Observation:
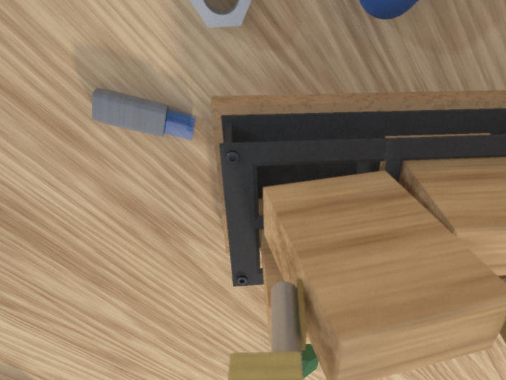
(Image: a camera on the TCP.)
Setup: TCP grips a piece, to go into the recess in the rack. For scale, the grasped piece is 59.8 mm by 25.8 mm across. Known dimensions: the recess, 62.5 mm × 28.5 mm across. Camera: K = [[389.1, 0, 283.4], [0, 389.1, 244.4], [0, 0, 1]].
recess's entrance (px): (321, 191)
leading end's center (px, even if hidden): (323, 201)
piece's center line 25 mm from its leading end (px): (344, 231)
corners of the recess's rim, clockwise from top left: (256, 167), (388, 162), (378, 212), (258, 218)
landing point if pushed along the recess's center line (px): (321, 194)
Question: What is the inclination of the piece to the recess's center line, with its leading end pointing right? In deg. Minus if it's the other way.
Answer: -10
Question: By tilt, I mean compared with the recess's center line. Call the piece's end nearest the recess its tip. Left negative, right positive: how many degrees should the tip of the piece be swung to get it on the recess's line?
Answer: 10°
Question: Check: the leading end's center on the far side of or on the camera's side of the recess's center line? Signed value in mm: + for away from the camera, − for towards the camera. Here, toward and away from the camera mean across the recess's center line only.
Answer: 1.6
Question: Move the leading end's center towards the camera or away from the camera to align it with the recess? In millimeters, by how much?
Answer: 1.6 mm towards
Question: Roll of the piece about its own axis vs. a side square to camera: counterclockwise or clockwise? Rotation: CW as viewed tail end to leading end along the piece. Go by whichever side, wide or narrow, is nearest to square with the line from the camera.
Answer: clockwise
